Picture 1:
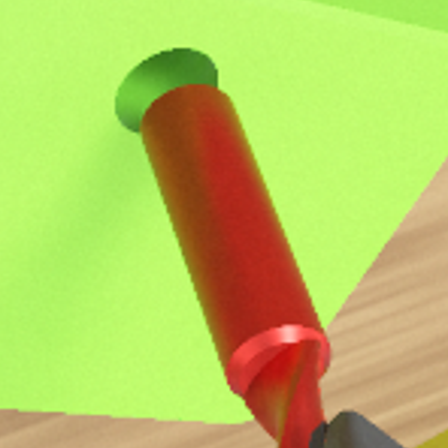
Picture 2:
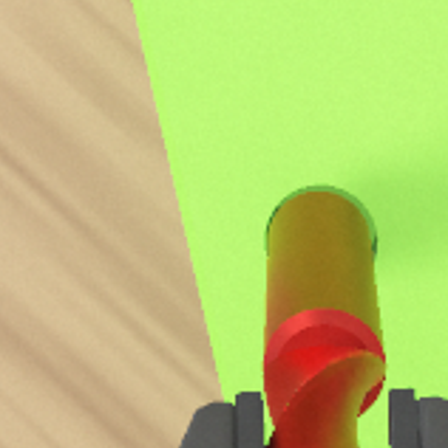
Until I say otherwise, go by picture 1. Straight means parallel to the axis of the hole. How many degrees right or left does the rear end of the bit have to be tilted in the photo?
7° right.
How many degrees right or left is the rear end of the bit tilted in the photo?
7° left.
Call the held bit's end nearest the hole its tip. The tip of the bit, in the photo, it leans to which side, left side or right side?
right
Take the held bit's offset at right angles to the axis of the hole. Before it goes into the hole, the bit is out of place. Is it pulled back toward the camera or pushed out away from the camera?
Pushed out
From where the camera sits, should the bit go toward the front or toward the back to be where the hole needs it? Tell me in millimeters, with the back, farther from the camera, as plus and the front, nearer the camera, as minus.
-0.7 mm
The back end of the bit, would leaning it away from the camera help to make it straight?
Yes
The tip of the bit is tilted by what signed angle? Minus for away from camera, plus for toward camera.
-6°
